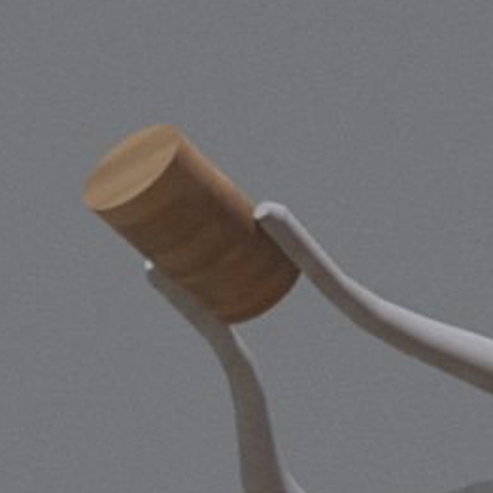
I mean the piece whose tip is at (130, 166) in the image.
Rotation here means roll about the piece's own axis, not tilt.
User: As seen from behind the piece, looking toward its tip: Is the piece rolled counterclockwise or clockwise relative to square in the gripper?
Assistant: clockwise
